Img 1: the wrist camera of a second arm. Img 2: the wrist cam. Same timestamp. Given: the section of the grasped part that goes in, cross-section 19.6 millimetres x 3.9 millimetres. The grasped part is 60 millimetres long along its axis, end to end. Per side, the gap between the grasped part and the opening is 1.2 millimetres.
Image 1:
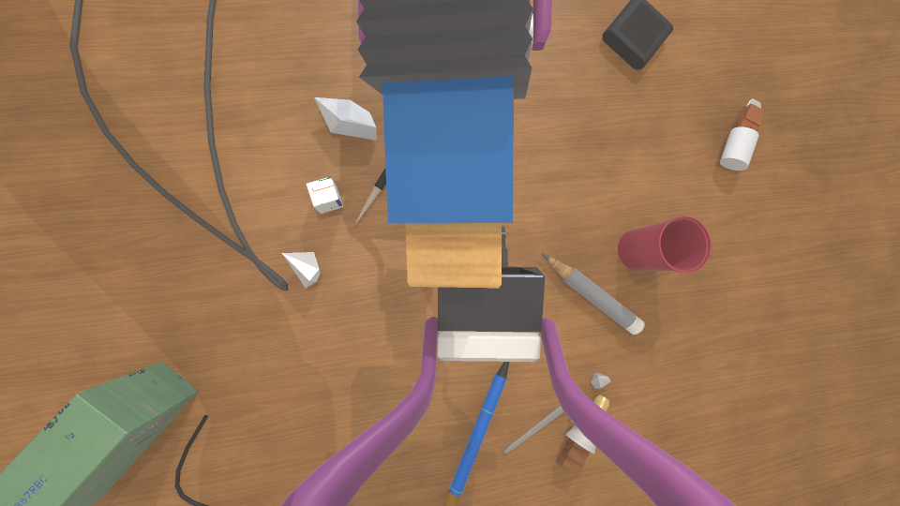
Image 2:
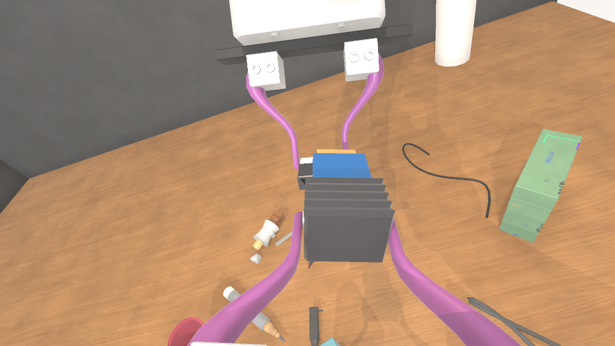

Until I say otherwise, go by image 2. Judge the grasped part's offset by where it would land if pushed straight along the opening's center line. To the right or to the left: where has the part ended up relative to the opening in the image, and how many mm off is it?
To the right, 7.9 mm
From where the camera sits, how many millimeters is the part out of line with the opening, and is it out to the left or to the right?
7.9 mm, to the right
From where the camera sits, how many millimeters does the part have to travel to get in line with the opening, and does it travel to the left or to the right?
7.9 mm, to the left
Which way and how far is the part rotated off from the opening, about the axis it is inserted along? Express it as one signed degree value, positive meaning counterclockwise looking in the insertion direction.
-7.4°
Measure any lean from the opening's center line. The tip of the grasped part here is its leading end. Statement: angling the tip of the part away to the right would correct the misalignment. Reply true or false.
true
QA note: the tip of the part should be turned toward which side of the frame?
Right
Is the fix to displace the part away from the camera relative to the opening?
Yes
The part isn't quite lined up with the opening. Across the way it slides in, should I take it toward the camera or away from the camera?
away
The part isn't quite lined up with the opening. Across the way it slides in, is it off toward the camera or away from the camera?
toward
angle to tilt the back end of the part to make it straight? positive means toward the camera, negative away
+3.1°
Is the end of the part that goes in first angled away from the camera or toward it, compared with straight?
toward
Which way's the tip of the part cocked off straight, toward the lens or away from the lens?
Toward
